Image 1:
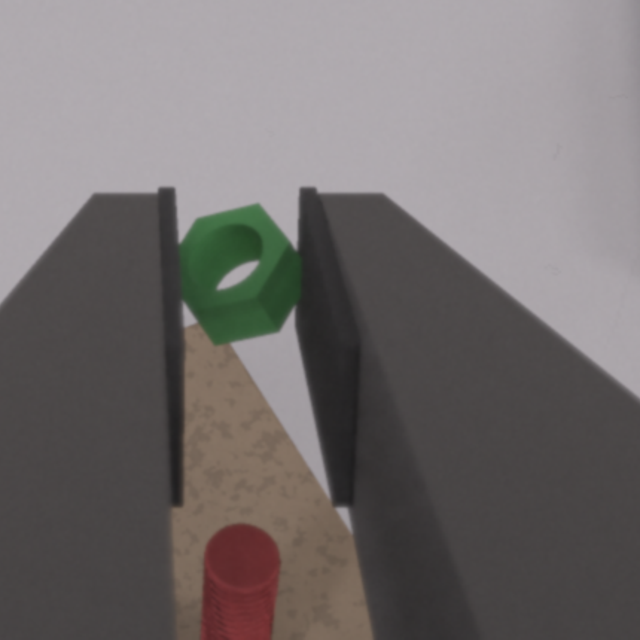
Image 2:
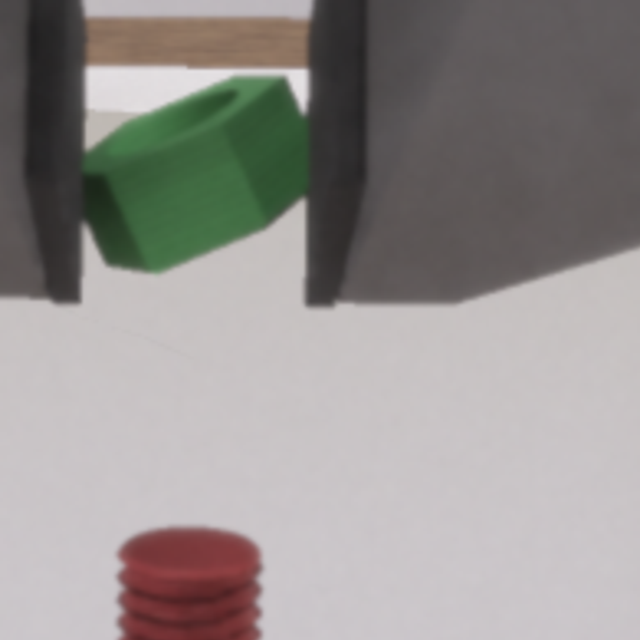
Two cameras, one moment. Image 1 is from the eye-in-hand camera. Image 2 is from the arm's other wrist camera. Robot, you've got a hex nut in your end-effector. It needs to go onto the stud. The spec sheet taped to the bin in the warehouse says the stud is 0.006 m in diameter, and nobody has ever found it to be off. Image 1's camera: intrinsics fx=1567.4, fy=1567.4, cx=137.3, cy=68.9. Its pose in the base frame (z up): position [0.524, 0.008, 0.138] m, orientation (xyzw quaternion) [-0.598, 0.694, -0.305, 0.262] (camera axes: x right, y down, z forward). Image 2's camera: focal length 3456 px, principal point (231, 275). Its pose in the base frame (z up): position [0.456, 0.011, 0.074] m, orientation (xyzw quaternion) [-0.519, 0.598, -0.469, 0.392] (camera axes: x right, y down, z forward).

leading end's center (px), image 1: (249, 293)
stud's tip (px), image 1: (242, 555)
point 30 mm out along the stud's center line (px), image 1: (264, 308)
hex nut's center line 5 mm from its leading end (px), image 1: (225, 256)
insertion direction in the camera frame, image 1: [0.00, 0.74, 0.68]
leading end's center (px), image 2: (219, 224)
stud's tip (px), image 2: (190, 547)
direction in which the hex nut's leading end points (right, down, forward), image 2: [0.41, 0.88, 0.23]
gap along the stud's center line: 9 mm
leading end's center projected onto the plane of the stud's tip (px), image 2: (216, 412)
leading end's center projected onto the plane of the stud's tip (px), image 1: (244, 358)
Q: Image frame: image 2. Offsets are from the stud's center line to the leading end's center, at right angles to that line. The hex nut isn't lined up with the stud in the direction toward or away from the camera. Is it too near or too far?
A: Too far
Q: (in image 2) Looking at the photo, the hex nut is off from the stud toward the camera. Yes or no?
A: No
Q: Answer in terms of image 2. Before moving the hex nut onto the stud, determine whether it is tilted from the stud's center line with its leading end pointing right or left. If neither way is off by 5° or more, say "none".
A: right
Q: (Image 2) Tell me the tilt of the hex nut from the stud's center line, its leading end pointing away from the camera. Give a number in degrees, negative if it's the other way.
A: 0
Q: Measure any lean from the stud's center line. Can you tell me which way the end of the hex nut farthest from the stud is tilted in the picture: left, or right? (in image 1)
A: Left
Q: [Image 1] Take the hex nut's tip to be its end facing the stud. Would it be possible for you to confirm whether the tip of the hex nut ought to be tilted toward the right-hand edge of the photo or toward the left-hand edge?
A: It ought to be tilted toward the left-hand edge.
